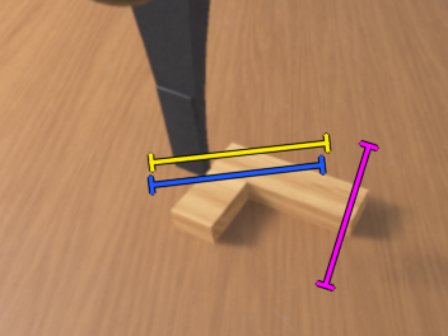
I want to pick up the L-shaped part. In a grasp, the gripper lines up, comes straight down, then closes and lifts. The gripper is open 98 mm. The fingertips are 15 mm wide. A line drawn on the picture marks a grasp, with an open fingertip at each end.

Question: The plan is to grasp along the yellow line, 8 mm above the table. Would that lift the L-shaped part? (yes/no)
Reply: no
